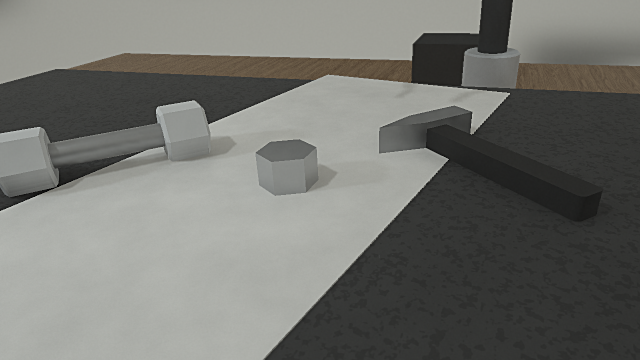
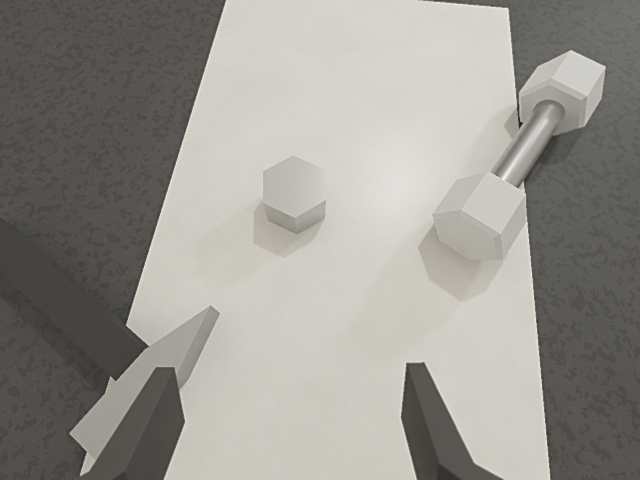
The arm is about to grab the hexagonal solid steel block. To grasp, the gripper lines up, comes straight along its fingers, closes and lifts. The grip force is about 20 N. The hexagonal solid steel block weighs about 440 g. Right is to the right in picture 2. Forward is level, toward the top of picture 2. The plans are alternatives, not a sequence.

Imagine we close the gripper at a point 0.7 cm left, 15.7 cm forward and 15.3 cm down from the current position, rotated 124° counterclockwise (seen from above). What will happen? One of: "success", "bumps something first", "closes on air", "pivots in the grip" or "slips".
bumps something first

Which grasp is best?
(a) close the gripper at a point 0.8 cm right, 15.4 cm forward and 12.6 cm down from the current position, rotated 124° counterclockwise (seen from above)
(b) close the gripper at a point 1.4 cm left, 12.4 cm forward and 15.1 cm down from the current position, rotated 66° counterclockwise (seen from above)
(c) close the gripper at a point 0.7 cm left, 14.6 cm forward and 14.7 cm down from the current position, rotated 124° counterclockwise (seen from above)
(c)

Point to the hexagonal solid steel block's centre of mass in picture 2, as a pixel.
(295, 195)

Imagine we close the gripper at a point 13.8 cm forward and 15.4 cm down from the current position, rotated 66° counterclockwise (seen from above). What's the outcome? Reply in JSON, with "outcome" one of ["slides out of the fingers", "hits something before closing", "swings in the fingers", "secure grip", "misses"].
{"outcome": "secure grip"}

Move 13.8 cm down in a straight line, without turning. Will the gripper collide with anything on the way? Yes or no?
No

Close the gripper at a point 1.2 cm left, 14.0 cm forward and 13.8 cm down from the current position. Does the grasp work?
Yes

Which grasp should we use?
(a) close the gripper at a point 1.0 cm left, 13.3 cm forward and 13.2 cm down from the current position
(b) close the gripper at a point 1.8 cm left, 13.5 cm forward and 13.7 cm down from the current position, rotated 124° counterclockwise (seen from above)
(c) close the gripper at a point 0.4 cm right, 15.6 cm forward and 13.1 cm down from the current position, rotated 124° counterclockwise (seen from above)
(b)

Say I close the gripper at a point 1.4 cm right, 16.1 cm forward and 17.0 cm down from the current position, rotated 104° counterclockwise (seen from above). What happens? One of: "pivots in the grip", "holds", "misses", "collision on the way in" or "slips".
collision on the way in

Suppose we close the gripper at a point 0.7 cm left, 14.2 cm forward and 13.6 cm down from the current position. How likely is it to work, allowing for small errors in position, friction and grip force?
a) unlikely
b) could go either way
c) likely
c

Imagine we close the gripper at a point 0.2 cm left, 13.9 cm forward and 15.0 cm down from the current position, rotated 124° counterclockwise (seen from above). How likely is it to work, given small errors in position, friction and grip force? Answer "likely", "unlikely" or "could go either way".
could go either way
